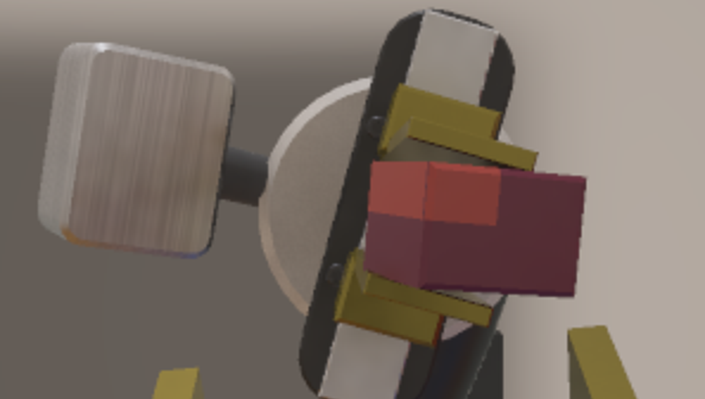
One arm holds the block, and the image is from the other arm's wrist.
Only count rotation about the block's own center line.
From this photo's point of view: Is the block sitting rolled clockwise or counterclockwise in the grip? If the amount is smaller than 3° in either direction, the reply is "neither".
Counterclockwise
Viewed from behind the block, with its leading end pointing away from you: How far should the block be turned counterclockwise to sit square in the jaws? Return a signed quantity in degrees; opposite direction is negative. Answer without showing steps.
11
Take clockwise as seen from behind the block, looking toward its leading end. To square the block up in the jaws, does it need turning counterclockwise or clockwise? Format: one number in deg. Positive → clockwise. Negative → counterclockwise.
-11
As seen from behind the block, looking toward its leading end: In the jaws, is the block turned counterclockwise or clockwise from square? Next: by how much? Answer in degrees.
11° clockwise
